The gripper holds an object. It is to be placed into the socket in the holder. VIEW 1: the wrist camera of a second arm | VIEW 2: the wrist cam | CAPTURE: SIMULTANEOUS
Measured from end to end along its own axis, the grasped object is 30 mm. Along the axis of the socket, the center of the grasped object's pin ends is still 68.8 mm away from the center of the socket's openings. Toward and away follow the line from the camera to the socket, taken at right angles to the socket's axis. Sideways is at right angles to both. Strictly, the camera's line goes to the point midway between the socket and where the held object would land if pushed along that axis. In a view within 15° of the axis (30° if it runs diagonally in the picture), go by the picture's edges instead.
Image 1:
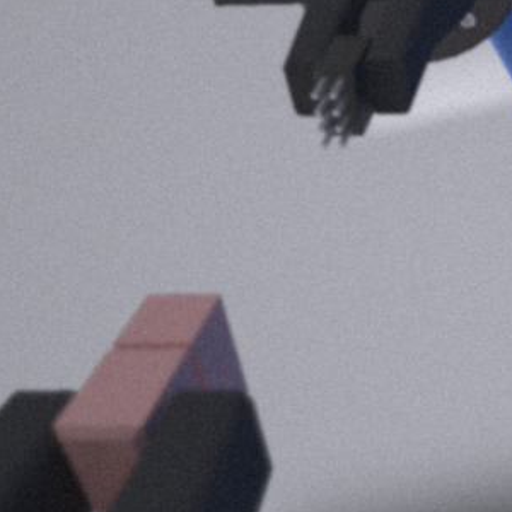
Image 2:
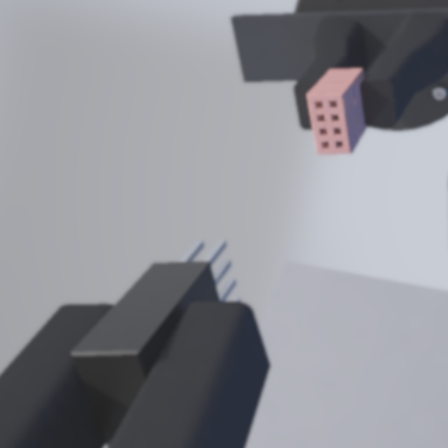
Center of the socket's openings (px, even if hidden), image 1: (201, 342)
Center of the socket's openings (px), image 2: (329, 125)
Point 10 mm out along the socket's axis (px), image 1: (228, 296)
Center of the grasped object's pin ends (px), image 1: (328, 121)
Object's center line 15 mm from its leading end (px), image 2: (176, 329)
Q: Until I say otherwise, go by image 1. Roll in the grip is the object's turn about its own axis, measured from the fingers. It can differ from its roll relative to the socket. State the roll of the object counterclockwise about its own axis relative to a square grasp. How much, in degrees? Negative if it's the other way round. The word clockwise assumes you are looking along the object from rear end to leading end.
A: 1
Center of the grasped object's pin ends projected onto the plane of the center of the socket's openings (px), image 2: (328, 125)
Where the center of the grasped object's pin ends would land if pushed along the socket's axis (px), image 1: (199, 342)
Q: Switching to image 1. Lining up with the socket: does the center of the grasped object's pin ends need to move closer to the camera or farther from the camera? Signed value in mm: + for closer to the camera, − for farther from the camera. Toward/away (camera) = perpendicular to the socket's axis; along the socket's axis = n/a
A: 0
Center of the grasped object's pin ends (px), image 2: (219, 272)
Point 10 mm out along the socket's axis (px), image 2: (318, 139)
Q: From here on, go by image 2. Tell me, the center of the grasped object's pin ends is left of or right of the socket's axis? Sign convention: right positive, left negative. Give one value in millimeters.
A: 0
